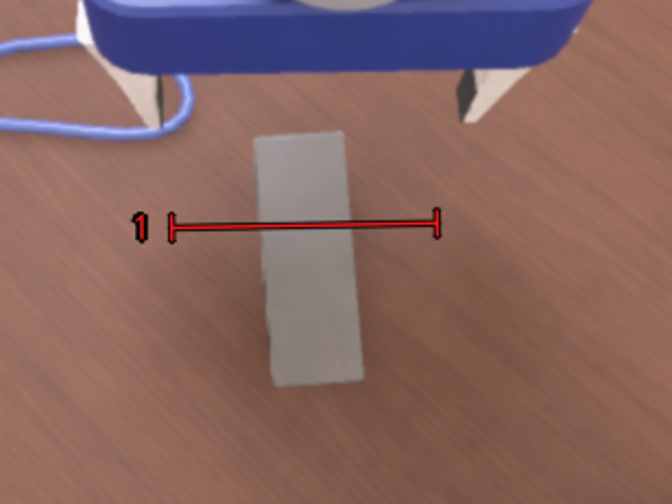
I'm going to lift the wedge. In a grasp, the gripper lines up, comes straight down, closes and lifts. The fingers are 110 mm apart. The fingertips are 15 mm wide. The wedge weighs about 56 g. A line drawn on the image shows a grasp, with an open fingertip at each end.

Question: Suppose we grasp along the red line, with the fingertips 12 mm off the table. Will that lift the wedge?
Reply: Yes
